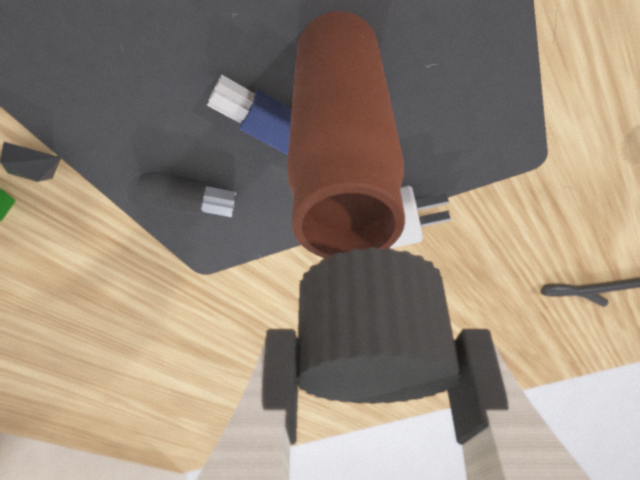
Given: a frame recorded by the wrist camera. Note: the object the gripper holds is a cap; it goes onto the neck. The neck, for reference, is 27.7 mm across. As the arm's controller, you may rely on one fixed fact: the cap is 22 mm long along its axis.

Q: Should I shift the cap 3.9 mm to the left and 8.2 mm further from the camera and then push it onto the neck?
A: Not yet. That move goes the wrong way. Swing the cap's back end 6 deg nearer to the camera, pivoting on its leading end. Move the cap 3.9 mm to the left and 8.2 mm nearer to the camera. Then guide it straight on.
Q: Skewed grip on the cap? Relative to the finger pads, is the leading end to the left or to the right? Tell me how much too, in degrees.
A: 0 deg
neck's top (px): (348,227)
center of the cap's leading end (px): (369,287)
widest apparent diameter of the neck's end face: 109 px
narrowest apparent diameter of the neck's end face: 75 px
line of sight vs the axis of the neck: 47 deg
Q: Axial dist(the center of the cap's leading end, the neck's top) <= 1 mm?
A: no
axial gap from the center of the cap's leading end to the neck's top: 12.1 mm
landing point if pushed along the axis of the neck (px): (365,248)
